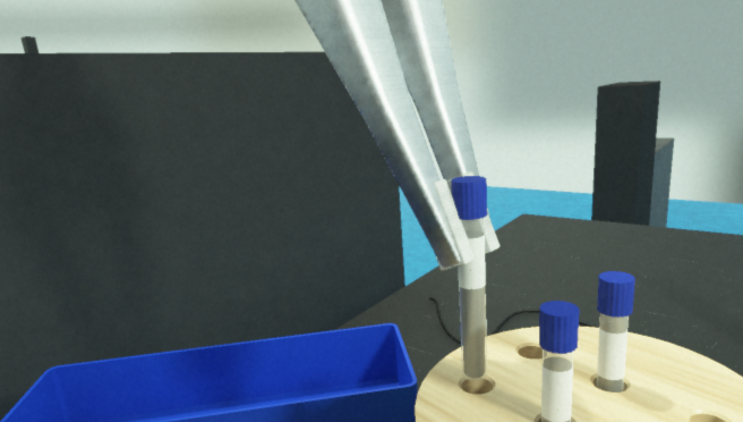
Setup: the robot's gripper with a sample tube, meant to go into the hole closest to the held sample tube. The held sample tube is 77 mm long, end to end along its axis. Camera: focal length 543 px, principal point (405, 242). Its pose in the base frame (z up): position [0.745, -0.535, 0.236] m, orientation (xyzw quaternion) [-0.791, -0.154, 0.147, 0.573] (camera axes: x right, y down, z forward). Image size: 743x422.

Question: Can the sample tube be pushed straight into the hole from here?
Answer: Yes. It's lined up and straight, so slide it straight in.

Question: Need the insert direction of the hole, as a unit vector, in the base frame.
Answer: [0.00, 0.00, -1.00]

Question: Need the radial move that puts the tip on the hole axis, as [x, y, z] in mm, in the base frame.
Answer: [0.9, -0.2, 0.0]
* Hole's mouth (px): (476, 383)
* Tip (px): (474, 374)
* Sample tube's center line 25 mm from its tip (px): (472, 316)
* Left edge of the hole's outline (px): (460, 383)
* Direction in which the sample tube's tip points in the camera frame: [0.07, 0.95, 0.31]
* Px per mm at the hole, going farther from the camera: 1.4
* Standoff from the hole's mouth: 4 mm
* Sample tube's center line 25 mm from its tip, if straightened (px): (473, 316)
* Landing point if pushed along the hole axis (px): (474, 383)
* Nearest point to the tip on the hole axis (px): (476, 375)
